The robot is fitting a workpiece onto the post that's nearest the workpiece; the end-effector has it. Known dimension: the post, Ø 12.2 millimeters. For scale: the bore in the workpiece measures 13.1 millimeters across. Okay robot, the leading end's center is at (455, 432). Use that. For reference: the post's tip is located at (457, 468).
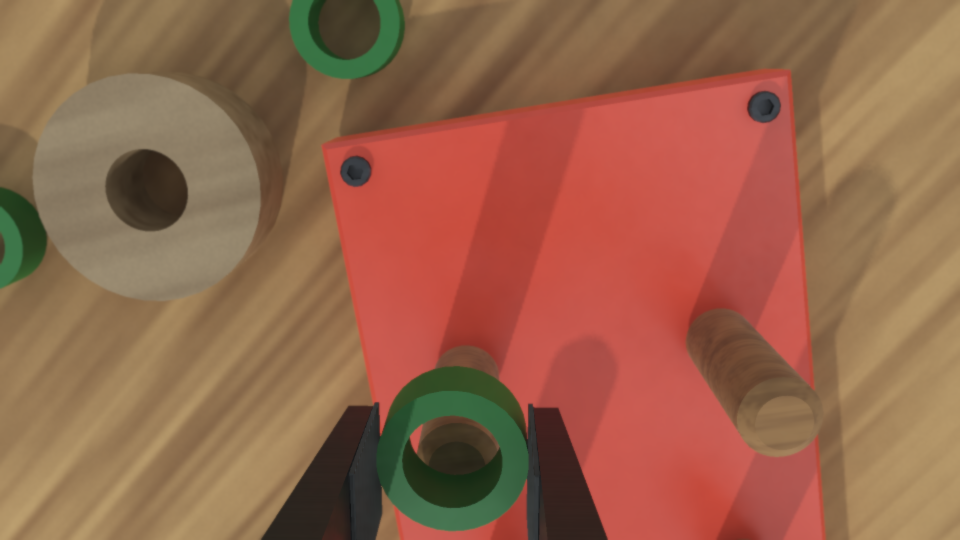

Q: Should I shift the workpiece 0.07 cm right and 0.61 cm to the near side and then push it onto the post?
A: No. That move goes the wrong way. Move the workpiece 0.07 cm right and 0.61 cm to the far side. Then slide it straight on.
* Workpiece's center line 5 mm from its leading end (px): (454, 447)
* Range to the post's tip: 12.8 cm
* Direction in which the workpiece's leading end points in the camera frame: [0.02, -0.23, 0.97]
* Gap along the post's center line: 0.13 cm
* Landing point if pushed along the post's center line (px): (456, 428)
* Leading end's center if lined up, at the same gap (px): (456, 472)
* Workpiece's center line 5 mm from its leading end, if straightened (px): (454, 447)
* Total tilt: 0.0°
